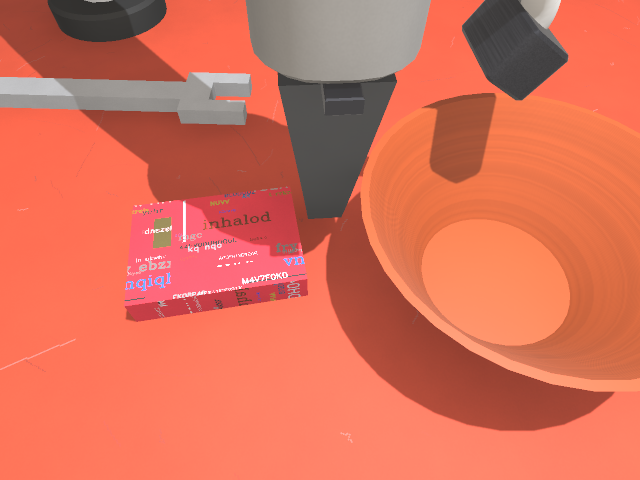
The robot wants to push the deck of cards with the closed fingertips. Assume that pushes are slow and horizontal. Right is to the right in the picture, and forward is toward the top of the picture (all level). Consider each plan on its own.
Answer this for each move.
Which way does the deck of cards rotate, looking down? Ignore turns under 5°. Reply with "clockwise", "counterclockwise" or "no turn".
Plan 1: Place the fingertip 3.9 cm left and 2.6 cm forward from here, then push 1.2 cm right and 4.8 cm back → clockwise
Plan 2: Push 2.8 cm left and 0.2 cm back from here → counterclockwise
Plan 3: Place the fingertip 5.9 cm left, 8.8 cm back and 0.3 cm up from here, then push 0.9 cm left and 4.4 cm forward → clockwise
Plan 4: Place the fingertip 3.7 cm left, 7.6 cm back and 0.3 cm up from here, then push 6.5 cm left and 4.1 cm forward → clockwise
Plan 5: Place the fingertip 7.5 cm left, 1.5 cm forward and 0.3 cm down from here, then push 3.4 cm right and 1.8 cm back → clockwise
